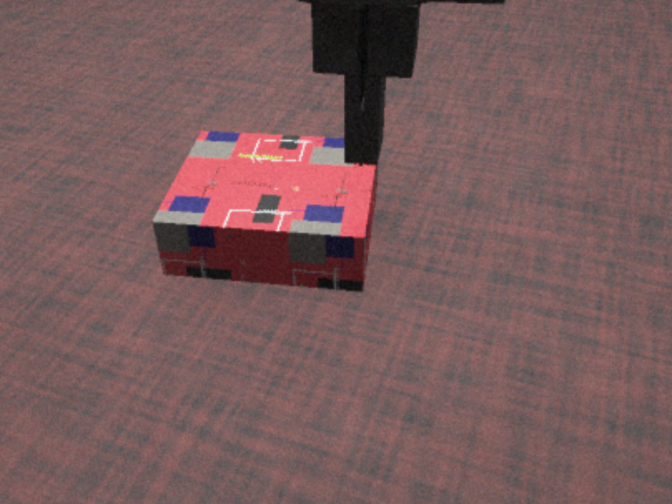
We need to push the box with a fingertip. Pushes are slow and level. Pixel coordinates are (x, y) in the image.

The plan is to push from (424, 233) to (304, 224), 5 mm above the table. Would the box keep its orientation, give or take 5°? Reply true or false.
true
